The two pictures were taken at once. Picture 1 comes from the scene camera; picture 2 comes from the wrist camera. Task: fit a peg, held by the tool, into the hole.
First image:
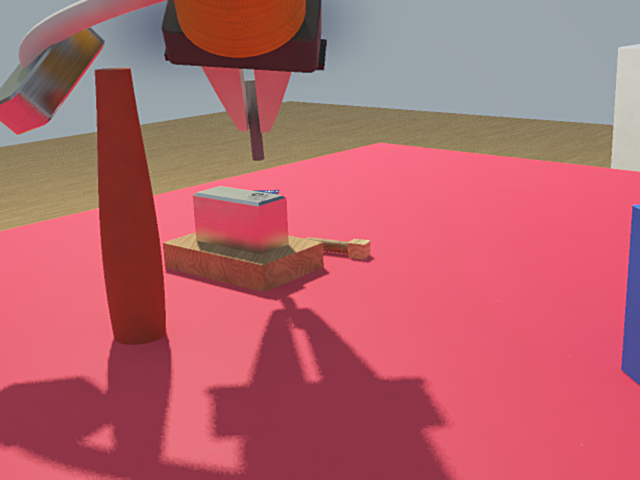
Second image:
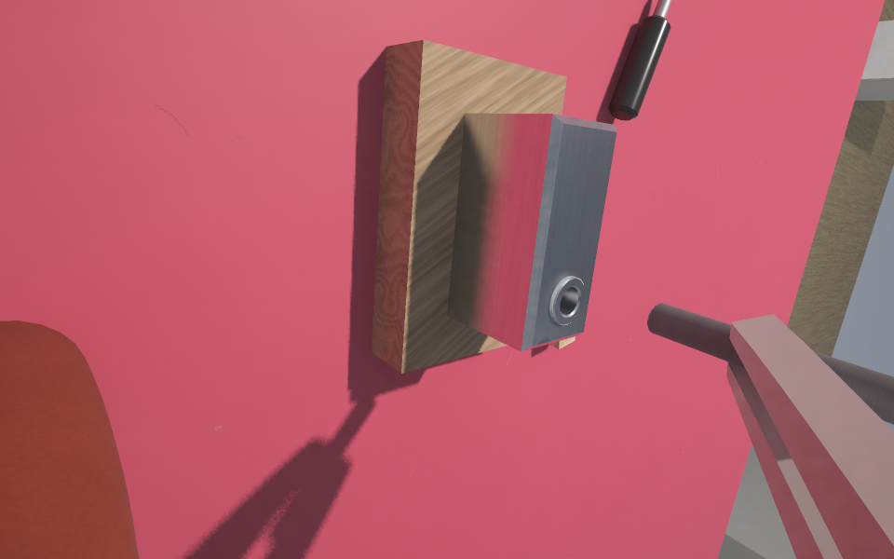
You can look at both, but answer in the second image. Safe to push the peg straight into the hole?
No. Swing the peg's tail end 3° away from the viewer, pivoting on its tip. Shift the peg 3.3 mm toward the bottom of the picture and 3.9 mm toward the viewer. Then guide it straight in.
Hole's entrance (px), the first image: (257, 194)
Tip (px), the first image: (258, 159)
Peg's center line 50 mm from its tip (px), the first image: (250, 83)
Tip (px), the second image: (655, 317)
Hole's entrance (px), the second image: (570, 301)
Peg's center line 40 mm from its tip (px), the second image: (849, 384)
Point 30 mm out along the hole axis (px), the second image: (675, 338)
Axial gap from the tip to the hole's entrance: 22.2 mm
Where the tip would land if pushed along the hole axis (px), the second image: (581, 293)
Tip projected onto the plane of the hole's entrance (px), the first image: (260, 192)
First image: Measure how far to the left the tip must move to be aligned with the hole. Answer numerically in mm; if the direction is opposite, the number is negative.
1.8
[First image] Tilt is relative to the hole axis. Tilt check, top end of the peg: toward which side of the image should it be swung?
Right
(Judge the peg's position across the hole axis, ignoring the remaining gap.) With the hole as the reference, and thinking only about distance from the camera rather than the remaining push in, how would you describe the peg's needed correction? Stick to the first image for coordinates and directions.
Closer to the camera
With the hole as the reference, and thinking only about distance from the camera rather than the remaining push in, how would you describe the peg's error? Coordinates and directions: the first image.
Further from the camera than the target
